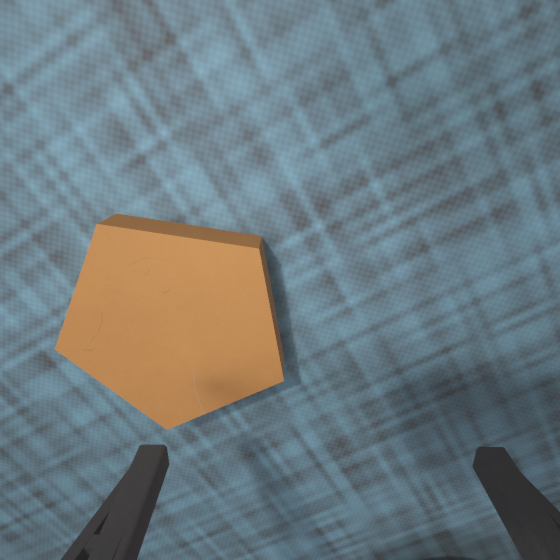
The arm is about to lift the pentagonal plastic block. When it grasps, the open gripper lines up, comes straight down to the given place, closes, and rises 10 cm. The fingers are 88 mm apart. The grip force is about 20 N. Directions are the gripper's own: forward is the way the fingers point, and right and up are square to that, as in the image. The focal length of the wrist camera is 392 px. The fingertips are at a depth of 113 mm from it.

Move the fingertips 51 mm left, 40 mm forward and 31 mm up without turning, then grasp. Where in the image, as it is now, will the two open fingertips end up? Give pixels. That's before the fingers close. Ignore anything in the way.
(48, 300) and (294, 300)

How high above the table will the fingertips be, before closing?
10 mm

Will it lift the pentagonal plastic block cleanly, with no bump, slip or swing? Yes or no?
Yes

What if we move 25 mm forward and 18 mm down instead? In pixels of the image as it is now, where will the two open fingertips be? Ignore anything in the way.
(192, 440) and (434, 441)

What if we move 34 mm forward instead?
(194, 382) and (432, 383)
